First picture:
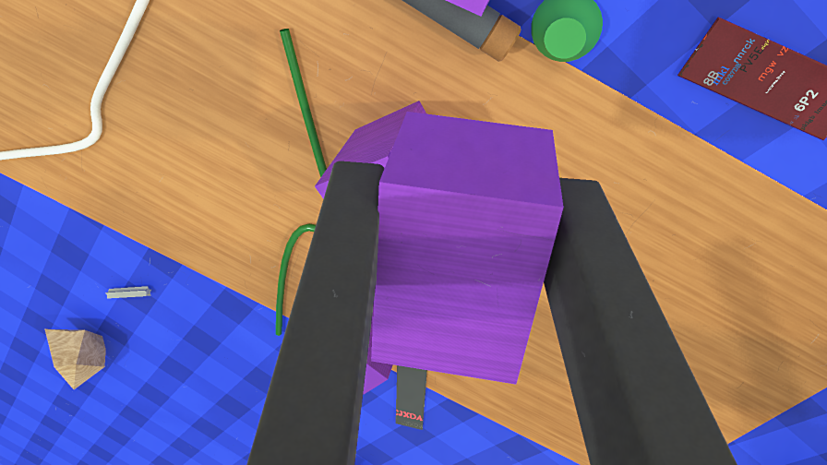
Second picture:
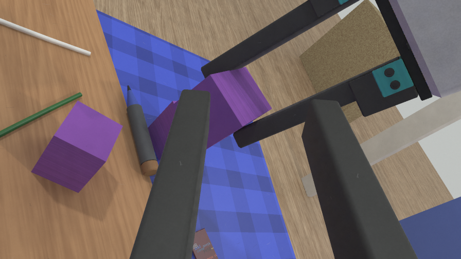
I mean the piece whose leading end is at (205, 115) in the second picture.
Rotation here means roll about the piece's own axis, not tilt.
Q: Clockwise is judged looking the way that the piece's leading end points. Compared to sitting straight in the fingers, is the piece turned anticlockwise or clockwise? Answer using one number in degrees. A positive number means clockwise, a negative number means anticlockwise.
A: 7
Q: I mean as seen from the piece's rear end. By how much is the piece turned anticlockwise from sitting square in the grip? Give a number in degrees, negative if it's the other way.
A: -7
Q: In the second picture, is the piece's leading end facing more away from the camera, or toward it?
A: Toward
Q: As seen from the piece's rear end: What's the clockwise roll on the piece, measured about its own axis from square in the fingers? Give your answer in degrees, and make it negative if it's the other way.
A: 7
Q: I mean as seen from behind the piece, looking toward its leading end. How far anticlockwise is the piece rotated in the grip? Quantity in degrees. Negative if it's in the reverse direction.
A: -7
